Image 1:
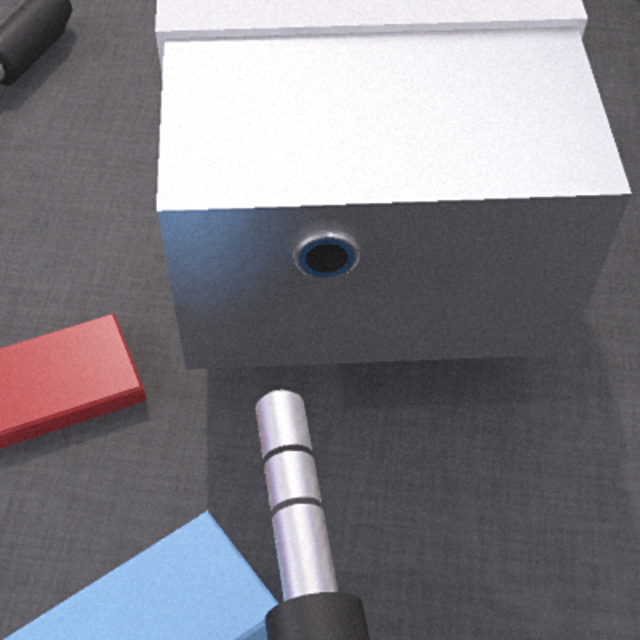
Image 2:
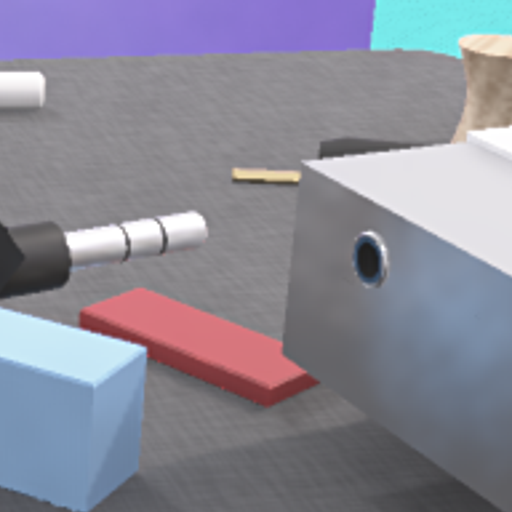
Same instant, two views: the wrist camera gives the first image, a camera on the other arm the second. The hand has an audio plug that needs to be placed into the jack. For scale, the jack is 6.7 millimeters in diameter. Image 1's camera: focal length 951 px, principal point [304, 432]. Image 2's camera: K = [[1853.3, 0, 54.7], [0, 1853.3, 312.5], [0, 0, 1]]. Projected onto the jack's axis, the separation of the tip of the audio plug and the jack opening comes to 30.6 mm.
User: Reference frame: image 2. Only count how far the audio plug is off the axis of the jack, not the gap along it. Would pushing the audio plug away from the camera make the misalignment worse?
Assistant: Yes
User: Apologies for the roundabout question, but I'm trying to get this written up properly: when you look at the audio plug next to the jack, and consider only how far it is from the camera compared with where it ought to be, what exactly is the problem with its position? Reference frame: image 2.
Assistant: It's too far from the camera
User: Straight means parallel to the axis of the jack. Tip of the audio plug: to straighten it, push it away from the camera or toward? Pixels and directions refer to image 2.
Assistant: Toward
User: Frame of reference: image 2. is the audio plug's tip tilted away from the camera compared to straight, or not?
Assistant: yes
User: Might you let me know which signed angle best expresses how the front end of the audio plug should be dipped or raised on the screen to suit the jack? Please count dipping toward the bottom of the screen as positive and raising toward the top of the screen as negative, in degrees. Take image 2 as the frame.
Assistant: +2°
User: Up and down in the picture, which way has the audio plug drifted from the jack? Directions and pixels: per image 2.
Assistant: Up
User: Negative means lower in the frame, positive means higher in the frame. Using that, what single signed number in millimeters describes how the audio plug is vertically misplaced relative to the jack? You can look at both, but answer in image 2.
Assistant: +10 mm
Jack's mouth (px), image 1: [327, 258]
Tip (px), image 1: [278, 399]
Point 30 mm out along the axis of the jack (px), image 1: [340, 421]
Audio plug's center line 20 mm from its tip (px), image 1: [301, 535]
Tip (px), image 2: [199, 229]
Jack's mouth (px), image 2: [368, 260]
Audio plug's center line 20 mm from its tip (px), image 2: [103, 246]
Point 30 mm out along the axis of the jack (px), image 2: [223, 281]
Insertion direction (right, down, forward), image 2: [0.89, -0.14, 0.43]
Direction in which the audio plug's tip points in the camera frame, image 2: [0.84, -0.16, 0.51]
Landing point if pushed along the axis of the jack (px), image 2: [345, 209]
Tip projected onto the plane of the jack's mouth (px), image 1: [271, 229]
